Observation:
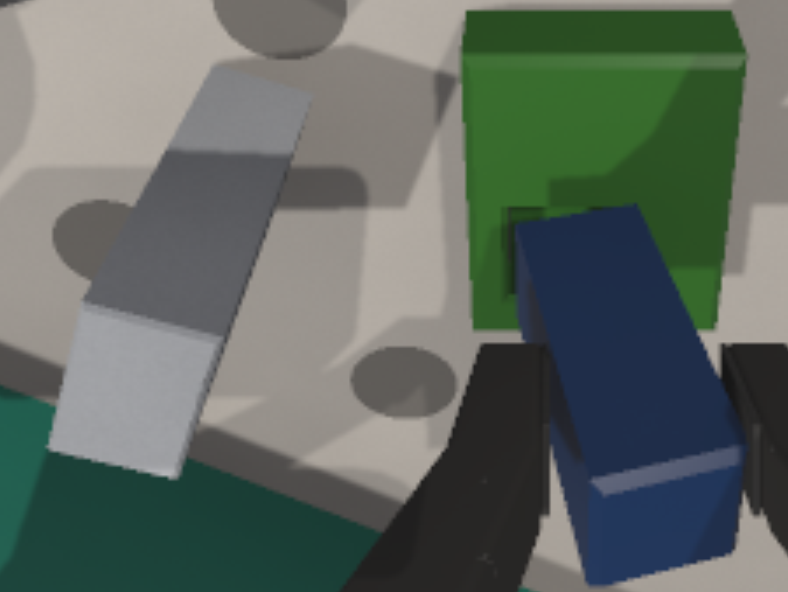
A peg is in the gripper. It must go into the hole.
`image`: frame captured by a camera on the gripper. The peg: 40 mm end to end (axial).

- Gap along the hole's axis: 5.7 mm
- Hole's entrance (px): (566, 256)
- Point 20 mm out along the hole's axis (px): (570, 369)
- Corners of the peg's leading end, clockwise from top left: (522, 223), (626, 205), (622, 285), (523, 303)
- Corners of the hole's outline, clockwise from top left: (507, 211), (627, 211), (623, 298), (509, 298)
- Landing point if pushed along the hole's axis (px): (572, 226)

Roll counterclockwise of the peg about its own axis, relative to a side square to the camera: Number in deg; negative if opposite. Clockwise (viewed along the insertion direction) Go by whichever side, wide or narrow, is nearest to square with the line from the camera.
-15
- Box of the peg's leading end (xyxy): [522, 205, 626, 303]

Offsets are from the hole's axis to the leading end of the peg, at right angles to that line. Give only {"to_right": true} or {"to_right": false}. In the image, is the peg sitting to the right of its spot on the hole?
{"to_right": true}
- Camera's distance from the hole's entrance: 15.2 cm
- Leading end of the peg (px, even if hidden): (574, 255)

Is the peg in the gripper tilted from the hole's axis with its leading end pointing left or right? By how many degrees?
13 degrees left

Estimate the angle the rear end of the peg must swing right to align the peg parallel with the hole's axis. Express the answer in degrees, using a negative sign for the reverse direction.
-13

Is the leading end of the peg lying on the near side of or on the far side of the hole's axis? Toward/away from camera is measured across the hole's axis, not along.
Near side

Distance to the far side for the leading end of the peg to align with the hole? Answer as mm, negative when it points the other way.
5.9
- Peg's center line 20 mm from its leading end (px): (614, 369)
